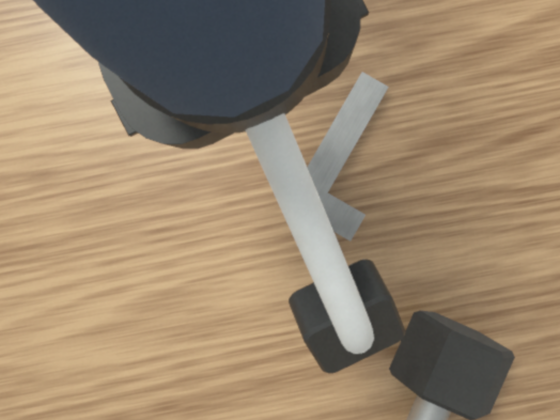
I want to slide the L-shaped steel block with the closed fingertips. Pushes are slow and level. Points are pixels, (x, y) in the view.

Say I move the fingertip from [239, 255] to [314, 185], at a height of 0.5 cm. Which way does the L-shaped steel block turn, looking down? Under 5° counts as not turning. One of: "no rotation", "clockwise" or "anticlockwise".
no rotation
